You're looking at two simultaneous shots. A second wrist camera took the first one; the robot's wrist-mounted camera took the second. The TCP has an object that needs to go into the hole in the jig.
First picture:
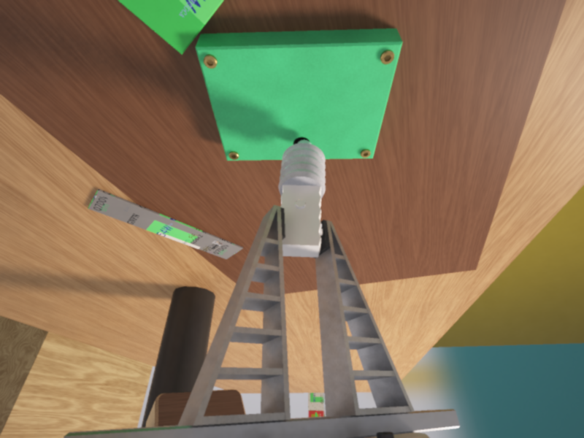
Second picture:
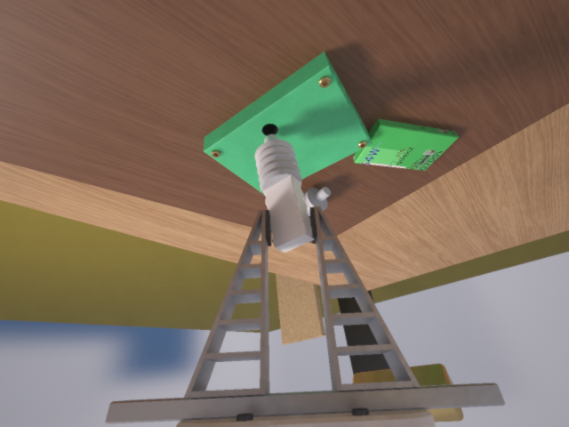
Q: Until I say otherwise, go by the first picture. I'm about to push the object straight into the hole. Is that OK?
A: No. Swing the object's rear end 3° to the right and 3° further from the camera, pivoting on its tip. Move the object 2 mm to the left and 3 mm further from the camera. Then slide it straight in.
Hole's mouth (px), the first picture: (301, 143)
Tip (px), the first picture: (304, 145)
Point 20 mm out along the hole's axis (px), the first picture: (302, 168)
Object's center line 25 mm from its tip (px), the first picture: (302, 177)
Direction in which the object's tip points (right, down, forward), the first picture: [0.06, -0.78, 0.62]
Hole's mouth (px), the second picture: (270, 130)
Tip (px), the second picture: (271, 139)
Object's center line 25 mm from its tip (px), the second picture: (278, 171)
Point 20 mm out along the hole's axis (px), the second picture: (272, 154)
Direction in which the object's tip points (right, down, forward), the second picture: [-0.18, -0.84, 0.51]
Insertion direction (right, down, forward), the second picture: [-0.11, -0.84, 0.53]
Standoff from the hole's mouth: 5 mm
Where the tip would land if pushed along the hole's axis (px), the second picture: (270, 133)
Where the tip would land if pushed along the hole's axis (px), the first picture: (304, 140)

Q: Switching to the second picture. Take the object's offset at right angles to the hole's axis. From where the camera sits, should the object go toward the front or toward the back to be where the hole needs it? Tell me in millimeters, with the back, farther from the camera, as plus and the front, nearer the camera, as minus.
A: -3 mm
